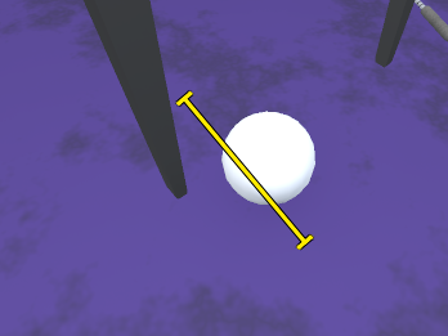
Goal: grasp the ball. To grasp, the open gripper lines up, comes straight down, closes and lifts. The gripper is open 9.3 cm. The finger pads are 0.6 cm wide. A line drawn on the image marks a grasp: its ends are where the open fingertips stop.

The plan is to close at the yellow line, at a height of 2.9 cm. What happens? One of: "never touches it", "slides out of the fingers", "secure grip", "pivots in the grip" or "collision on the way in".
slides out of the fingers
